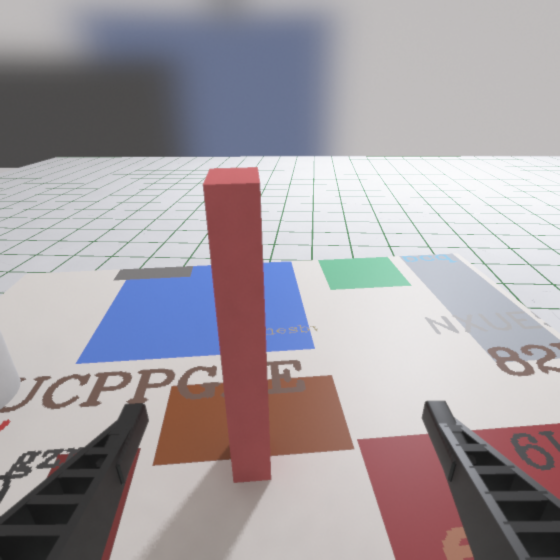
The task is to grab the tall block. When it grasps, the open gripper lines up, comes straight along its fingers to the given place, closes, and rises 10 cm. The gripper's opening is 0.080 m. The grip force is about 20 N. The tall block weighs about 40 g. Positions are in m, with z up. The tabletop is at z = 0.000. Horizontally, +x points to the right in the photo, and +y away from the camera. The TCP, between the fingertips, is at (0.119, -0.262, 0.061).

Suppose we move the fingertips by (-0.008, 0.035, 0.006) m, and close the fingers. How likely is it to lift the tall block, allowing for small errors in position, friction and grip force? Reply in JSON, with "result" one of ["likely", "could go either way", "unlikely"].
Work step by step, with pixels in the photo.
Open fingertips: (150, 328) and (370, 325)
Their height above the table: 0.067 m
Way in: clear.
The fingers overlap it by 0.014 m from their tips.
Width at the pads: 0.016 m
Once gripped, the pads press on it about 5° from head-on.
Weight: about 40 g
Center of mass: (244, 343)
The pads can hold that.
Answer: {"result": "likely"}
